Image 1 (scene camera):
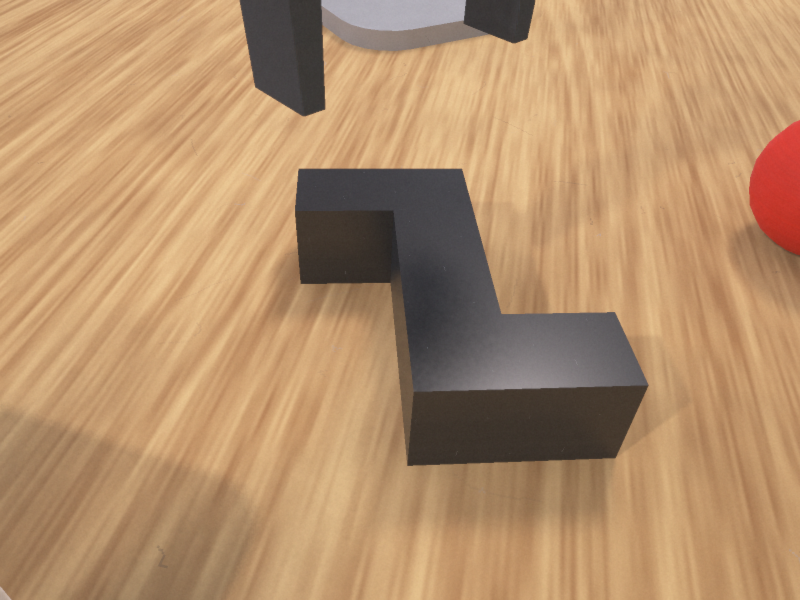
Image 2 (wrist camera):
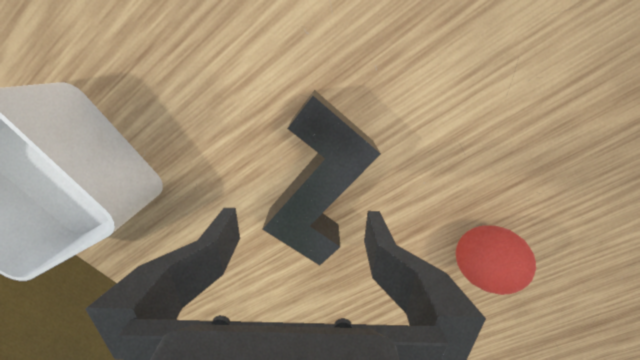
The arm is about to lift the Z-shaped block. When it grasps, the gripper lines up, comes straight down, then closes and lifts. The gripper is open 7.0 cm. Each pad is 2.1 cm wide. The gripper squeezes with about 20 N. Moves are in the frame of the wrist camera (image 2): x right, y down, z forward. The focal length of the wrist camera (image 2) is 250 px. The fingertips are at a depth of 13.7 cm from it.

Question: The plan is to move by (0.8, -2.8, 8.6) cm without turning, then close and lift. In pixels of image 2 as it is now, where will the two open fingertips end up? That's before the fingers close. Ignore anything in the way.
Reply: (278, 175) and (356, 176)

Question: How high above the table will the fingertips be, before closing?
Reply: 0.8 cm

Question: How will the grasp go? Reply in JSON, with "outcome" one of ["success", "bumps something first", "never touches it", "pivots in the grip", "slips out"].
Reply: {"outcome": "success"}

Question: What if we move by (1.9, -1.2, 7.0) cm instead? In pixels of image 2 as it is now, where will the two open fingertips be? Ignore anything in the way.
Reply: (288, 194) and (373, 196)

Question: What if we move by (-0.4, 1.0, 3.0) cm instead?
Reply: (247, 230) and (351, 232)
